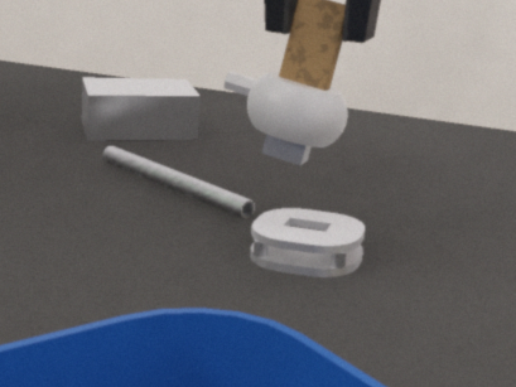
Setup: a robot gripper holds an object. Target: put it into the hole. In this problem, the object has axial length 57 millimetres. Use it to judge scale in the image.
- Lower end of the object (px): [284, 157]
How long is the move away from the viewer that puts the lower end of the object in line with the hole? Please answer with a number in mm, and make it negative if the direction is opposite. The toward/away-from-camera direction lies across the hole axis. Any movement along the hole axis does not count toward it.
+1.4
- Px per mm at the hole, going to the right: 2.8
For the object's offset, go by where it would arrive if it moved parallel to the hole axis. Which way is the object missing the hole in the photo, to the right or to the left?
It's missing it to the left.
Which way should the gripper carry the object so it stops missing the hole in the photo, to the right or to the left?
It should carry it to the right.
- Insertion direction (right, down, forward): [-0.09, 0.98, 0.20]
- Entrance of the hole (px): [307, 224]
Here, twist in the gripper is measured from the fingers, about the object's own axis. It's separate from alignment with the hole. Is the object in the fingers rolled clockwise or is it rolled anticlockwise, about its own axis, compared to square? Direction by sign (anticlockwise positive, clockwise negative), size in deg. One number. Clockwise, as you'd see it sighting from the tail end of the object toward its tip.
+0.4
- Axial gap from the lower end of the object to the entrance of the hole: 24.3 mm
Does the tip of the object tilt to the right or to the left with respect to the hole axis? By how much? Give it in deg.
10.3° left
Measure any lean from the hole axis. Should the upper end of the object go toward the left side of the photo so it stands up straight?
Yes
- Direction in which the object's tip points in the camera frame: [-0.27, 0.95, 0.15]
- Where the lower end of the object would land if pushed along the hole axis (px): [279, 224]
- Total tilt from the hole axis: 10.5°
